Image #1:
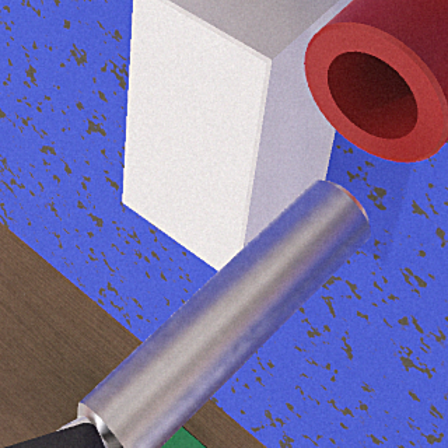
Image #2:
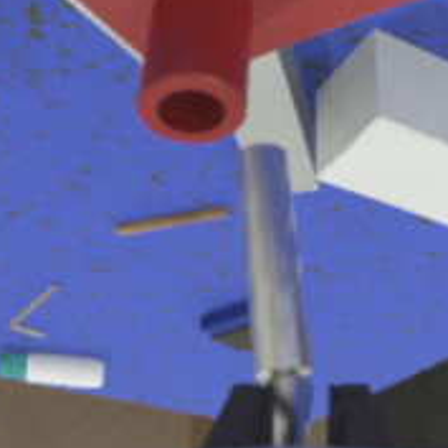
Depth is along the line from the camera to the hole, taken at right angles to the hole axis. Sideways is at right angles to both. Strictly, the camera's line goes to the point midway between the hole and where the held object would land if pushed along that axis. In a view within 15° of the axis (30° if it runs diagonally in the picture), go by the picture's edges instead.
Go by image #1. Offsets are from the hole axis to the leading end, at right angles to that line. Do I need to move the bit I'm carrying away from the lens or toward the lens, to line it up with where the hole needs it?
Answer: I need to move it toward the lens.

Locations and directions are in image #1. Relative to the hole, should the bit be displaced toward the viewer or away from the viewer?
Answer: Toward the viewer

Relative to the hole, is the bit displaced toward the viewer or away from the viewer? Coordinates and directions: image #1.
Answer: Away from the viewer

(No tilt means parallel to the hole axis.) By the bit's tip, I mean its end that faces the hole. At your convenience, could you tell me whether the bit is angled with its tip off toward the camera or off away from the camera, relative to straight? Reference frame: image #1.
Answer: Toward

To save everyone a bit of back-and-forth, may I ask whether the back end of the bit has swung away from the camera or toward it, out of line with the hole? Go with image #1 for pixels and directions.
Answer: Away

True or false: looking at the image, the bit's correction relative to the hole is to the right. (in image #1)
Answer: False

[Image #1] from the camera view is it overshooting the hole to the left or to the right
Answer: to the right

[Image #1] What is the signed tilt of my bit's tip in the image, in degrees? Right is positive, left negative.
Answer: 2°

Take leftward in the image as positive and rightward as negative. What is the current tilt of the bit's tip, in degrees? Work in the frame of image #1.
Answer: -2°
